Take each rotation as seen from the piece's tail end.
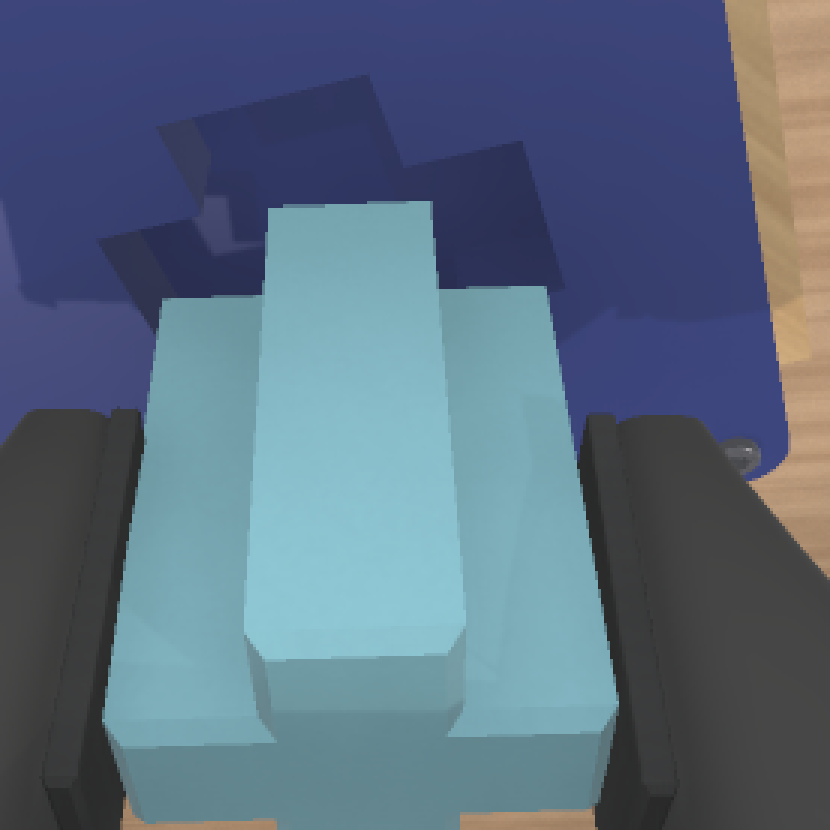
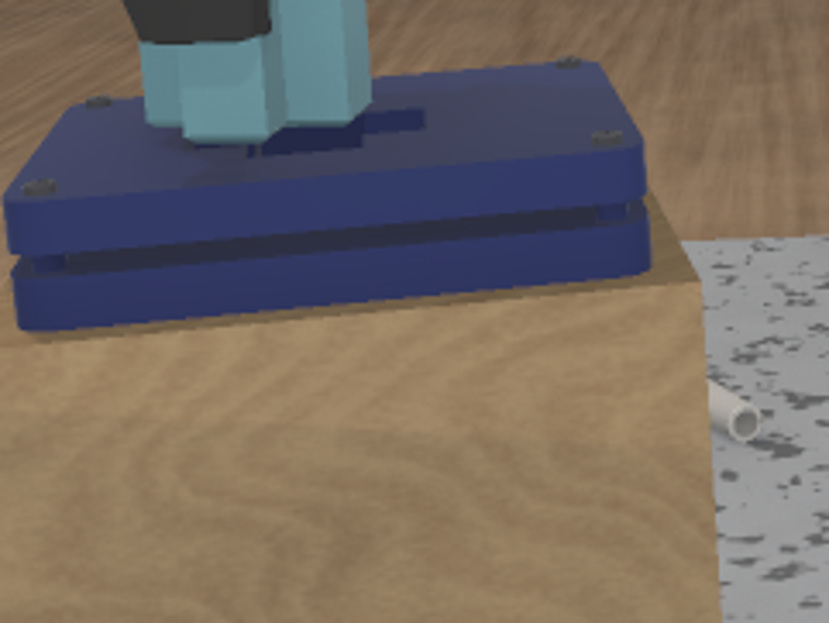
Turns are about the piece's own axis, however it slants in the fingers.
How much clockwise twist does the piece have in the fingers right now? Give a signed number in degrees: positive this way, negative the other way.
-2
